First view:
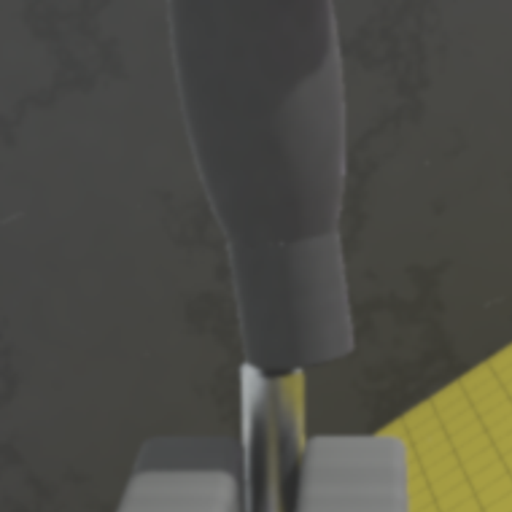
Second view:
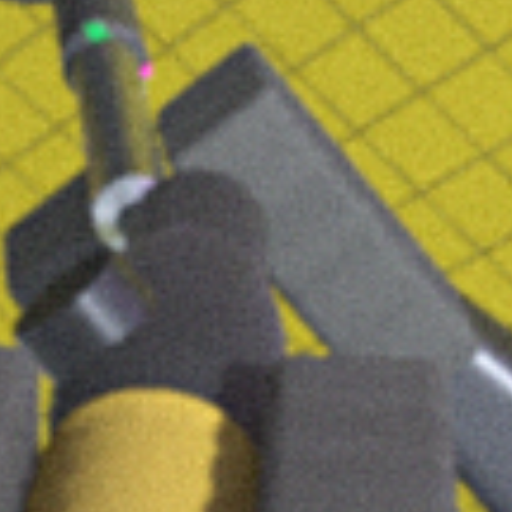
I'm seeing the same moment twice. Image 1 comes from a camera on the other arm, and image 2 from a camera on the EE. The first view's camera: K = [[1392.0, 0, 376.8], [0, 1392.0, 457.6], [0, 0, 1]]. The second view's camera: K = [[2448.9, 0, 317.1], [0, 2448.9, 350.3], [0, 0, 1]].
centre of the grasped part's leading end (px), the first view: (300,357)
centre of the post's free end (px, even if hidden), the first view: (271,354)
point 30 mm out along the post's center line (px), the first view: (261,22)
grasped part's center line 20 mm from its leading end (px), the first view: (268,136)
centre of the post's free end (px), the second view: (136,222)
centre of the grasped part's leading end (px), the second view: (199,234)
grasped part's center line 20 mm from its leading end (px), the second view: (178,346)
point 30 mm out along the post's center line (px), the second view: (170,395)
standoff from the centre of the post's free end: 0.0009 m
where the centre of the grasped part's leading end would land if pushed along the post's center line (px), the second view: (198,230)
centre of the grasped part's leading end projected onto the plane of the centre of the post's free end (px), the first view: (300,366)
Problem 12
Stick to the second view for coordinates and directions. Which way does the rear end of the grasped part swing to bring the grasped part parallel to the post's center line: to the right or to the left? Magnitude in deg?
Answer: 9° right
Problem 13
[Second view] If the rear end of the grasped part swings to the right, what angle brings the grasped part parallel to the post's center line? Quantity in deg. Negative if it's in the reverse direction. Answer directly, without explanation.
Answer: 9
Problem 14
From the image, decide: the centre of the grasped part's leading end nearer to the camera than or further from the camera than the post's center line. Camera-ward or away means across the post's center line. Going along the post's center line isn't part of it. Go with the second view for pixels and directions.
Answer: further
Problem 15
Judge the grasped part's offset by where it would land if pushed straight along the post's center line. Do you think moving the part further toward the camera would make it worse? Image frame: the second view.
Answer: No
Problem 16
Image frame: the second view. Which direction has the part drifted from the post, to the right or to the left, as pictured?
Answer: It has drifted to the right.
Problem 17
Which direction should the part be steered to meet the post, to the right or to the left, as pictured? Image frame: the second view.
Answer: It should be steered to the left.
